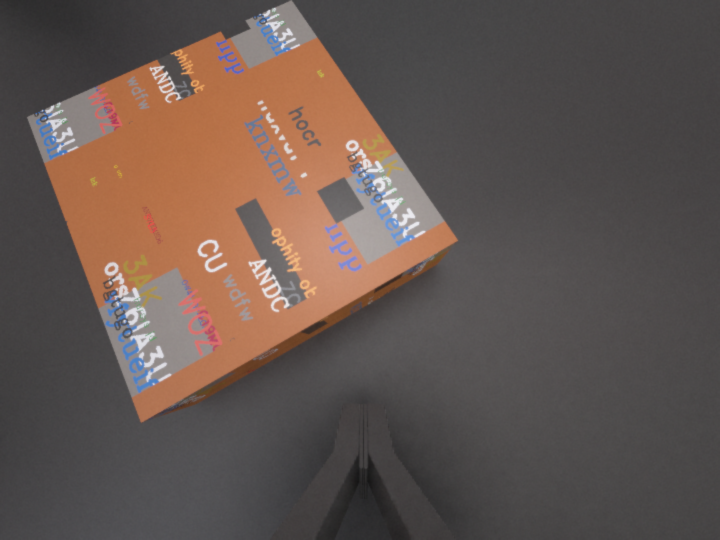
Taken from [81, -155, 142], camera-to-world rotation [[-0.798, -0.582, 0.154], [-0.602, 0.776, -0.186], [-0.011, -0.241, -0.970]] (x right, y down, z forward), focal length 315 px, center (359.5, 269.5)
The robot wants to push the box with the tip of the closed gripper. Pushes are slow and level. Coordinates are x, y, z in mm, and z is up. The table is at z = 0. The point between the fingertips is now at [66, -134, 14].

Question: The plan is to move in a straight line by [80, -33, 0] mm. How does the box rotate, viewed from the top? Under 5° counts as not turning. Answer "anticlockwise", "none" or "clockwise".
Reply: none
